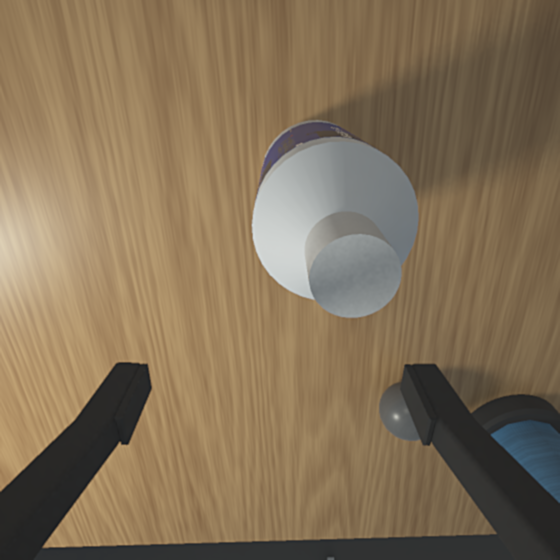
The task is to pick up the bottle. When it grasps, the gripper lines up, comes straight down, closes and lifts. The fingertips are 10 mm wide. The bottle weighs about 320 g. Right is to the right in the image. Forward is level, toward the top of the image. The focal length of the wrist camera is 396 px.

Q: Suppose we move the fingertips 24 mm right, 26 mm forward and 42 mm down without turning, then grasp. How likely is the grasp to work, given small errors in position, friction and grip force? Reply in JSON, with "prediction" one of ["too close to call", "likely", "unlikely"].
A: {"prediction": "likely"}

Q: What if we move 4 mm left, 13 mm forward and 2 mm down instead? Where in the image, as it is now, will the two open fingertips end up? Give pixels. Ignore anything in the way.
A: (130, 335) and (390, 336)

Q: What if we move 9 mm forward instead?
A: (144, 348) and (405, 349)

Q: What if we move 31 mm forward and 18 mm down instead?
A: (153, 253) and (398, 254)

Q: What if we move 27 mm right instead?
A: (242, 375) and (492, 375)

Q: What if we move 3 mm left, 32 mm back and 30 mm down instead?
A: (176, 389) and (362, 389)

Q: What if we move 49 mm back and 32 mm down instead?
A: (189, 418) and (364, 418)
